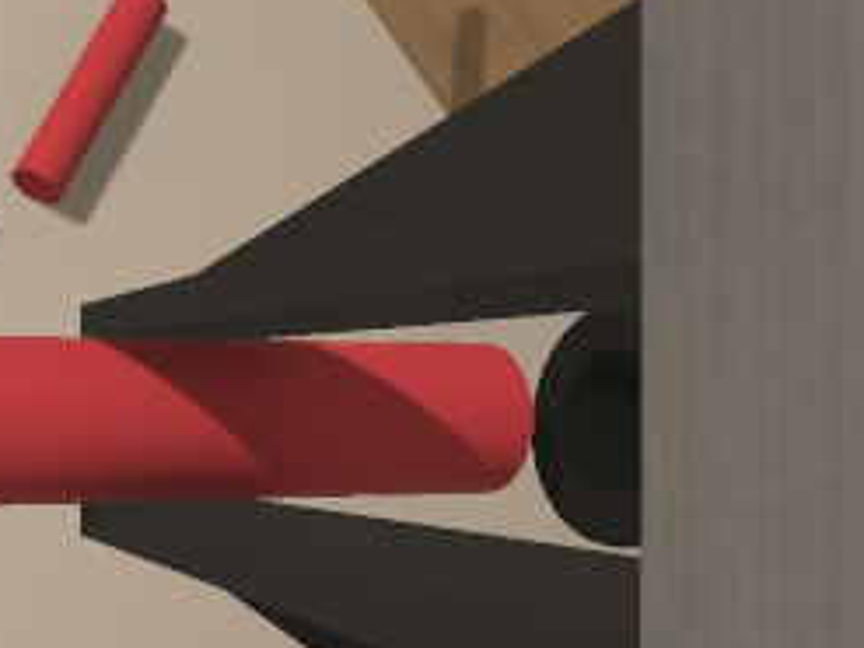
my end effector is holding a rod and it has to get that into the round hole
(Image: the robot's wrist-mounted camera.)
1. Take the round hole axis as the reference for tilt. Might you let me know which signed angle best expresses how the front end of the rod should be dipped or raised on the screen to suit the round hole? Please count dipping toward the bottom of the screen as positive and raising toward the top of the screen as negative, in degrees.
+4°
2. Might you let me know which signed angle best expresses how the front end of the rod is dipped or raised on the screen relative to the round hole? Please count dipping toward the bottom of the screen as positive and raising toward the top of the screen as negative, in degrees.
-4°
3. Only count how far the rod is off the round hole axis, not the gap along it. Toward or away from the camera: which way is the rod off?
Away from the camera
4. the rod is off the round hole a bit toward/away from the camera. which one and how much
away, 9.9 mm
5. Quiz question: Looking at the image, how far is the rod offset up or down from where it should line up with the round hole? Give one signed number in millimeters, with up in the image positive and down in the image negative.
-0.8 mm
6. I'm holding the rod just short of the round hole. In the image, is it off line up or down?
down
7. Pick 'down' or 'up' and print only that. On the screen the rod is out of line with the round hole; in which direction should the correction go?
up
